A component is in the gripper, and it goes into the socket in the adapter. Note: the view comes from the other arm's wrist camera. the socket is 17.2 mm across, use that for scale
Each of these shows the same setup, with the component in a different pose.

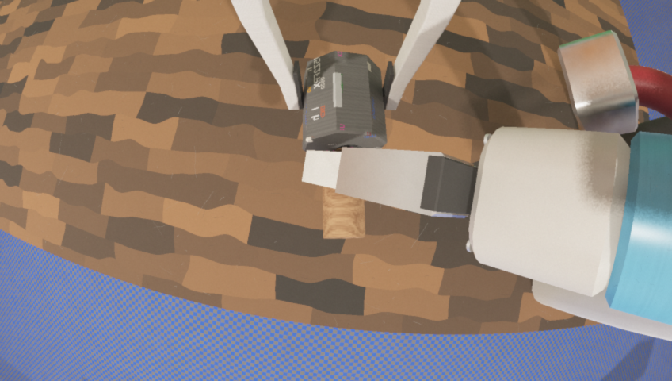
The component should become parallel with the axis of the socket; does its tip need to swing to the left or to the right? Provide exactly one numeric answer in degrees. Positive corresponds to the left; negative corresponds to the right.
0
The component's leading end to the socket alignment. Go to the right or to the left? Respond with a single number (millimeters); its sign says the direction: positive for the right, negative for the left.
4.9
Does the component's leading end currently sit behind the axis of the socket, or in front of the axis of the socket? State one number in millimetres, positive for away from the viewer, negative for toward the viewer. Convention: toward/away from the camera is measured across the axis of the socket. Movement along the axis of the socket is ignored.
0.5
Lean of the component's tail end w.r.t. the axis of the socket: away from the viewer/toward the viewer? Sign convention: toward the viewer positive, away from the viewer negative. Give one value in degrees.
0
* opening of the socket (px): (349, 149)
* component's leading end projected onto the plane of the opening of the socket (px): (342, 149)
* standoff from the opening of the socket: 0.1 mm

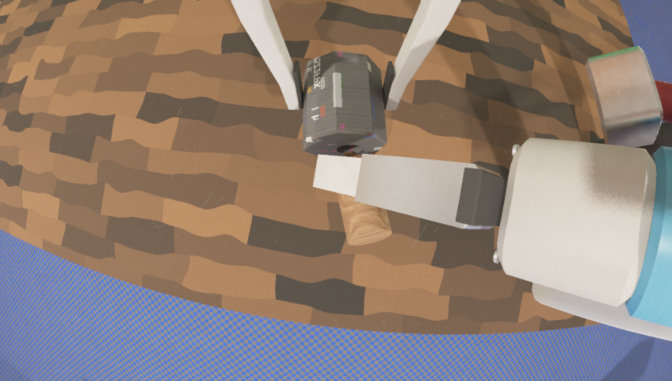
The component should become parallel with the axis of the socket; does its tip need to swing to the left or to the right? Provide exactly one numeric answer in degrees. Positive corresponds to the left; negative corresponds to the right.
-11
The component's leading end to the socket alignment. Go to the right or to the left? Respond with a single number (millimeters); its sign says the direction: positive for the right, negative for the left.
0.4
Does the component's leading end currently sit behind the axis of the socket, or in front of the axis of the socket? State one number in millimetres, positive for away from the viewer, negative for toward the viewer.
-0.5
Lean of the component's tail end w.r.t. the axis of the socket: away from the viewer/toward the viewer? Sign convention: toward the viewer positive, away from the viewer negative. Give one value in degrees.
14
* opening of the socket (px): (349, 149)
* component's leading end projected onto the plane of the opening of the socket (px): (349, 149)
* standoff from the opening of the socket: 3.8 mm

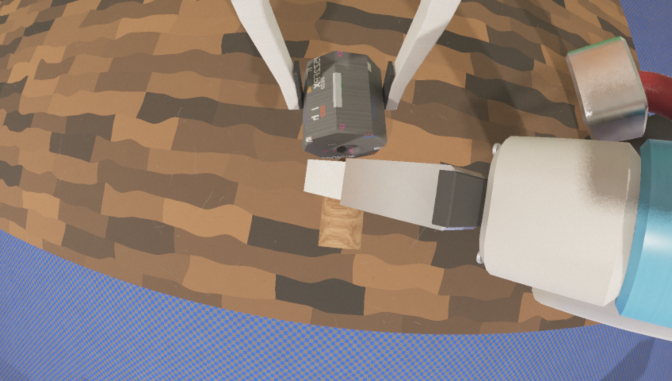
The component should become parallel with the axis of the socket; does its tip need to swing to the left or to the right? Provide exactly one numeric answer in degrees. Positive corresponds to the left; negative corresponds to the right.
7
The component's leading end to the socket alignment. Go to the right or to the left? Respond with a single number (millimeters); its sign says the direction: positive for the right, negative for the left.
1.7
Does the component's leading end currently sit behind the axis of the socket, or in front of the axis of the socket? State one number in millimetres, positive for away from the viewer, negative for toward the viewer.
-1.1
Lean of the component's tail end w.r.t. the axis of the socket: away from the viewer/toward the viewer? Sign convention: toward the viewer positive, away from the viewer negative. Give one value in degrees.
-1
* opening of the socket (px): (349, 149)
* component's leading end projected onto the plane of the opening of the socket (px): (347, 148)
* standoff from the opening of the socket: 6.5 mm

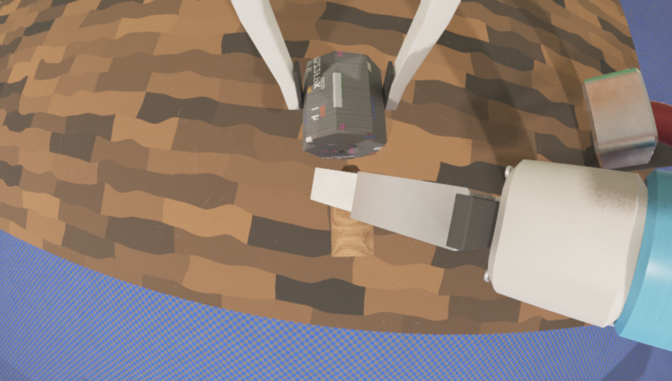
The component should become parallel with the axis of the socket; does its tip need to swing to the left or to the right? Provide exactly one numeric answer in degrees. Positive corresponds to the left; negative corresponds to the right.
0
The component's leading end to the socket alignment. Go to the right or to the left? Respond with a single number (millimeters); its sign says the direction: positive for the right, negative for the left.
0.0
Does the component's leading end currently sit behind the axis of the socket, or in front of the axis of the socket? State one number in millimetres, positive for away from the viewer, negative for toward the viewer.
0.0
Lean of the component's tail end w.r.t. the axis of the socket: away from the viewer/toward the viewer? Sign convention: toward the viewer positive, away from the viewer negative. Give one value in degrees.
0
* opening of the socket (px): (349, 149)
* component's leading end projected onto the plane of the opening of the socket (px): (349, 149)
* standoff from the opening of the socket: 11.3 mm

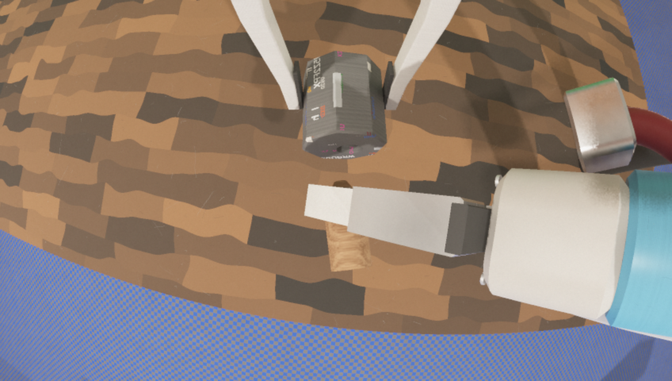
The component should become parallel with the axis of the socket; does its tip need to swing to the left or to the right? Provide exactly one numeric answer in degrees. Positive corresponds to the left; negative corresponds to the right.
-6
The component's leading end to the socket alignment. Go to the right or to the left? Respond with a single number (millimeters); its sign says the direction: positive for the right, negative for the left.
6.6
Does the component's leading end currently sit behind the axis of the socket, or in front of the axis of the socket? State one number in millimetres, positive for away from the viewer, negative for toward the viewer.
6.5
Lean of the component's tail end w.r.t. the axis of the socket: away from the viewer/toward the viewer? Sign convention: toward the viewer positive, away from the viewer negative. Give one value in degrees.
1
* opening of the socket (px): (349, 149)
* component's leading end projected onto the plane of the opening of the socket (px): (339, 152)
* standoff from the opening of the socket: 19.5 mm

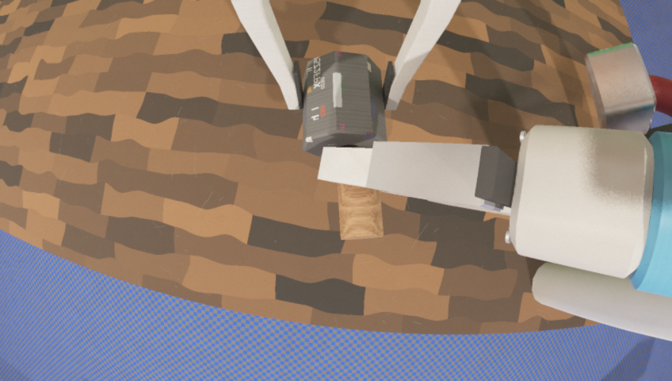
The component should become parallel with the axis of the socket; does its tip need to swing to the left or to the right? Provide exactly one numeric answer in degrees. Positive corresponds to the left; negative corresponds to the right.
-2
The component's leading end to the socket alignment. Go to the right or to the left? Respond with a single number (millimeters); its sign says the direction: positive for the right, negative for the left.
-3.6
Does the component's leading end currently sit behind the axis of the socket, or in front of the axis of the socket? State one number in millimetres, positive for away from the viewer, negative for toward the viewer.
-2.2
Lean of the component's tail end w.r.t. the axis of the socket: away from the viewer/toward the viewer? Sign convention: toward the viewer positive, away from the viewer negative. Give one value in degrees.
1
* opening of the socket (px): (349, 149)
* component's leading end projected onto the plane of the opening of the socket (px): (355, 148)
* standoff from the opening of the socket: 0.7 mm
